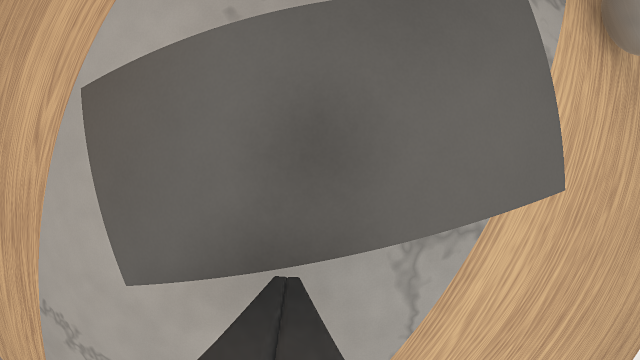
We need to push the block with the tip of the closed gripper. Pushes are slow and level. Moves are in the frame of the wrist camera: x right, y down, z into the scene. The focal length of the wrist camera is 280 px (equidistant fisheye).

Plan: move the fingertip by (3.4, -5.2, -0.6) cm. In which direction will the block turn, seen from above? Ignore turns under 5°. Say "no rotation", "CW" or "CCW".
CCW
